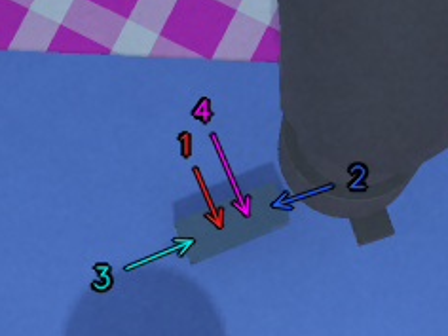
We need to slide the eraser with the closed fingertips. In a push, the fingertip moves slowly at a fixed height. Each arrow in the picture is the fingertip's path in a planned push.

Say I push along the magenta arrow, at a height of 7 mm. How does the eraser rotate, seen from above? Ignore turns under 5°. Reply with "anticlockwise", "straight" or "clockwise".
clockwise
